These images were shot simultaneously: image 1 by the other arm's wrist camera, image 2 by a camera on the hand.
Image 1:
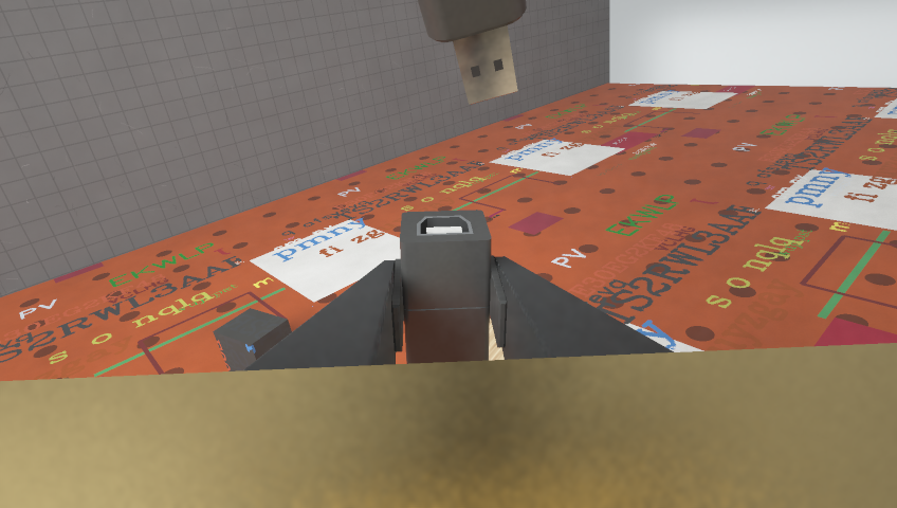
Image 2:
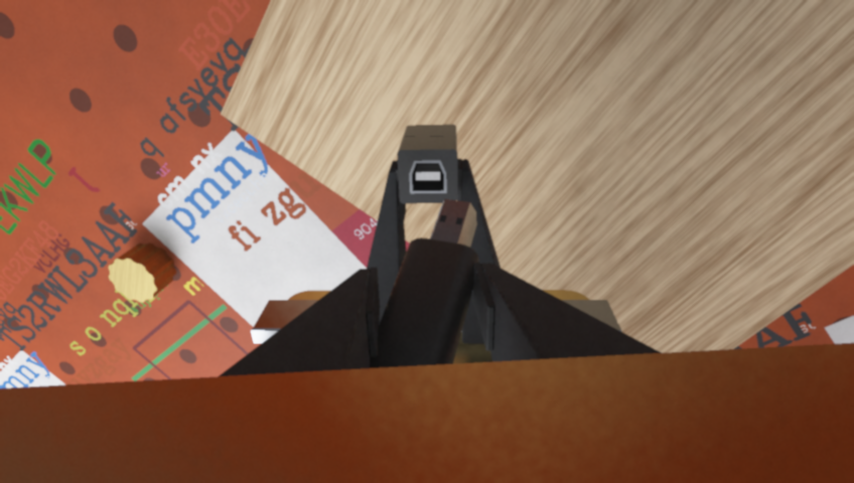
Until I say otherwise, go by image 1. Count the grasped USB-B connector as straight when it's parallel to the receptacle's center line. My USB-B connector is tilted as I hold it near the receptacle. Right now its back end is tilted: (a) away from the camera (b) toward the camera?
b

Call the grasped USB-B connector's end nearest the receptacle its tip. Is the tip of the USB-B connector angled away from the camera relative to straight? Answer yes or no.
yes

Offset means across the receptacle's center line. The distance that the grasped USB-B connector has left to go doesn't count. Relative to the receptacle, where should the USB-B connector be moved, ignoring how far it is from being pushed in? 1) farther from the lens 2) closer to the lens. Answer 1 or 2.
2

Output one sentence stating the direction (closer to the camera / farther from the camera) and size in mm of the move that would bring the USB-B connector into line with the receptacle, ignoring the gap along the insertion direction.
Move it 1 mm closer to the camera.

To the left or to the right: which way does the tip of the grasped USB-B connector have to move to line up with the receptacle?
left

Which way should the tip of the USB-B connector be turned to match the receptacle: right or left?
Left

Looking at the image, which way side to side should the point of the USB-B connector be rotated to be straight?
Left

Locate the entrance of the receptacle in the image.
(444, 225)

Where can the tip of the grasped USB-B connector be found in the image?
(489, 85)

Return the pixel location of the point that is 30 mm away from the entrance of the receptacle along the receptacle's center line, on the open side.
(440, 47)

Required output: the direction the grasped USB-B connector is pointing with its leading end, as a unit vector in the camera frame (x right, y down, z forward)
[0.24, 0.59, 0.77]

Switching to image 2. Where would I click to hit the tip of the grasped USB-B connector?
(458, 210)

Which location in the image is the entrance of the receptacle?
(427, 177)

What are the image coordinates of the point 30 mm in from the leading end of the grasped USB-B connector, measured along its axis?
(420, 330)

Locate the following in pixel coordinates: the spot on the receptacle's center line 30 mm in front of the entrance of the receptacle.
(421, 224)

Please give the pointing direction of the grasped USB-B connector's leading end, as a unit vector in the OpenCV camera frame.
[0.28, -0.78, 0.56]

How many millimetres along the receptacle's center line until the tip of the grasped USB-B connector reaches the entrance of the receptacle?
24 mm

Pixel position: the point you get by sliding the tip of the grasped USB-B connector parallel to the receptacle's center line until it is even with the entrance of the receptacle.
(457, 174)

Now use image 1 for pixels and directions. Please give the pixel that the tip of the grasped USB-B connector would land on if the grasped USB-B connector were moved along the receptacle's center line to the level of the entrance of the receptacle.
(487, 222)
